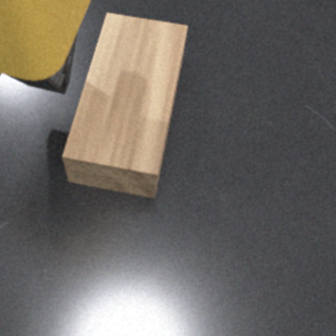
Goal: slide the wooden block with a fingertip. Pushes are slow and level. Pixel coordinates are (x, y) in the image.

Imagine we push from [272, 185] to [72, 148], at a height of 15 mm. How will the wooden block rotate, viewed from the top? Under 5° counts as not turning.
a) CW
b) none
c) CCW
a
